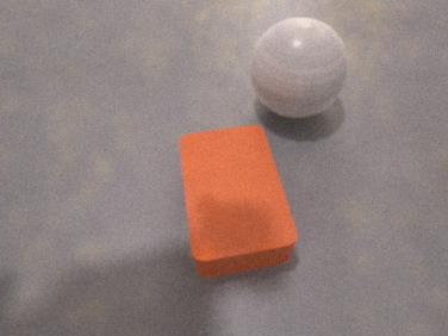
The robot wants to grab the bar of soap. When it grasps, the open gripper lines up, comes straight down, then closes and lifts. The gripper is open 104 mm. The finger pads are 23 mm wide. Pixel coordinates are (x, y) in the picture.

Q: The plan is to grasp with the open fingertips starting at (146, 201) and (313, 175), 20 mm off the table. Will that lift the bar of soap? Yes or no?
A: Yes
